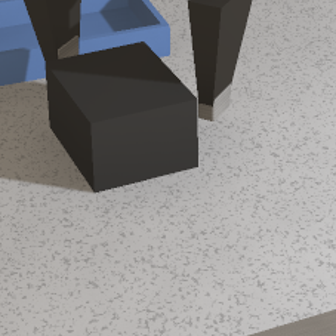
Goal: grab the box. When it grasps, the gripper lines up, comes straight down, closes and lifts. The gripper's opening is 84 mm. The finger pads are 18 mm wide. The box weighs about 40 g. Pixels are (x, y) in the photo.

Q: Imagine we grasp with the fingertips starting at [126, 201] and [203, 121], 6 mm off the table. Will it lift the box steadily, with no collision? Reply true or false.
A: false
